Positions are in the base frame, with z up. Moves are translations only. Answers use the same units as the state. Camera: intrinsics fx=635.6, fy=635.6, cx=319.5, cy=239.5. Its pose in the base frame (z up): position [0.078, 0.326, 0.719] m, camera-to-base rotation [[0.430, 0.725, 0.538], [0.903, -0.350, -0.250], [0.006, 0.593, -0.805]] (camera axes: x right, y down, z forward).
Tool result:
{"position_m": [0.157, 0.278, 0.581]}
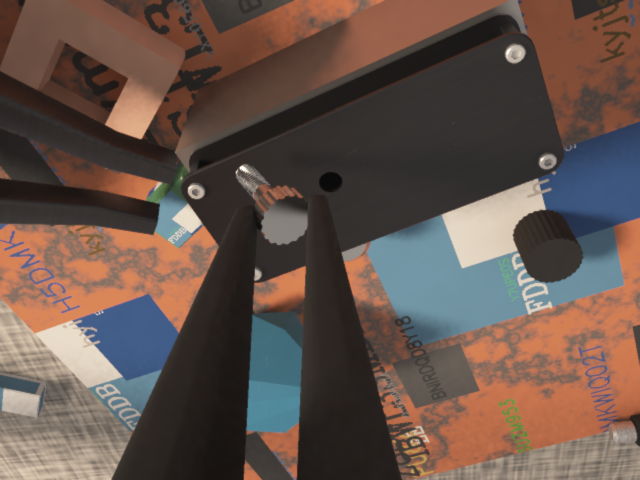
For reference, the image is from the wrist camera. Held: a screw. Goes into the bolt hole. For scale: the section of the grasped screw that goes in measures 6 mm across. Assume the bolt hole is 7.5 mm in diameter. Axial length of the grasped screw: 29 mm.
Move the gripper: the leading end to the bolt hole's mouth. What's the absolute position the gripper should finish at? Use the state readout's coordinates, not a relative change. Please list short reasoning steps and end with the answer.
Now at [0.157, 0.278, 0.581]
Move by [0.020, 0.018, -0.011]
x: 0.157 + 0.020 = 0.177
y: 0.278 + 0.018 = 0.296
z: 0.581 - 0.011 = 0.570
=> [0.177, 0.296, 0.570]
